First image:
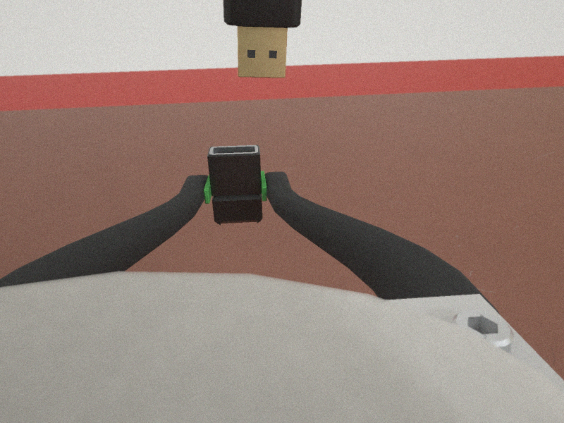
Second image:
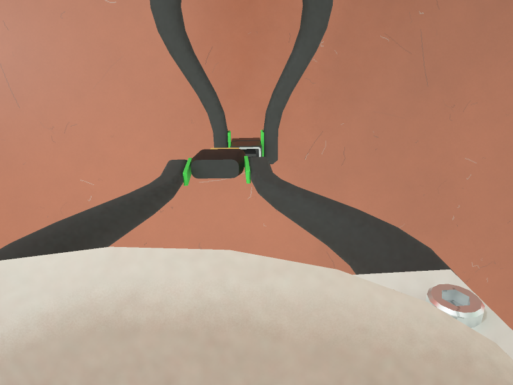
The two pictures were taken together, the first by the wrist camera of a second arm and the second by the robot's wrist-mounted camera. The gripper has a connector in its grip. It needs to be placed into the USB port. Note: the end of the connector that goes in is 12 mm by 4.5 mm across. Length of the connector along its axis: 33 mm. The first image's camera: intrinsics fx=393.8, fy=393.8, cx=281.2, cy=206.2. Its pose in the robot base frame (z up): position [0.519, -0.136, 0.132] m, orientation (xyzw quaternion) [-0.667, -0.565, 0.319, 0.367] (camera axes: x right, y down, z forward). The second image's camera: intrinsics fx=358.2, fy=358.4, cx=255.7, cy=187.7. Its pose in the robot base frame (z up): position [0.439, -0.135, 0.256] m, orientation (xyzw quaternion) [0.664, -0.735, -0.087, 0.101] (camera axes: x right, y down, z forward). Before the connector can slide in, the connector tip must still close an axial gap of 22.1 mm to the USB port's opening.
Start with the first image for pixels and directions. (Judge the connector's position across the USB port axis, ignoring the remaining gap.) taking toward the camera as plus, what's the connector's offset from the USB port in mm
+5.7 mm
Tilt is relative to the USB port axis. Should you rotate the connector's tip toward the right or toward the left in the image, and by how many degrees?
Toward the right, 3°
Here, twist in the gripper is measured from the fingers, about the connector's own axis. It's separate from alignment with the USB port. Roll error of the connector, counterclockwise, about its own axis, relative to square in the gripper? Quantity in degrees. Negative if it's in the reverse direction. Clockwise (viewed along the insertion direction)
0
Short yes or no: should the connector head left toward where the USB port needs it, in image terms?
Yes
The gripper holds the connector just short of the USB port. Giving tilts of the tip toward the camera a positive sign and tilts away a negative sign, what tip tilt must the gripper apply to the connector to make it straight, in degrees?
+3°
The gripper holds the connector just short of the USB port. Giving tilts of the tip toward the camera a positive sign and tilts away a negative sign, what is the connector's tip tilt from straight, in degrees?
-3°
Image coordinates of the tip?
(261, 75)
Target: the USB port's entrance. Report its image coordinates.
(234, 149)
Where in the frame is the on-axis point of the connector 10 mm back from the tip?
(262, 33)
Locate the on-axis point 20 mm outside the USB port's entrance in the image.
(228, 80)
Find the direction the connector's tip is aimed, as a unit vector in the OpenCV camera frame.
[-0.04, 0.85, 0.53]
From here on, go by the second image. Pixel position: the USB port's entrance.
(246, 154)
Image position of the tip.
(225, 153)
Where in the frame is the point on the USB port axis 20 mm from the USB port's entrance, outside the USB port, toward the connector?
(246, 164)
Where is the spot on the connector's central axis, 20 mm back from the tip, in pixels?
(219, 161)
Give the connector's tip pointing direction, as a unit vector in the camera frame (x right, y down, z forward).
[0.02, -0.26, 0.97]
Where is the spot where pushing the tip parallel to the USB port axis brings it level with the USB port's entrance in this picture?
(227, 143)
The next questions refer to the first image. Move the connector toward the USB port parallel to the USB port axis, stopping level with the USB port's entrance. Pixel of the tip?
(264, 155)
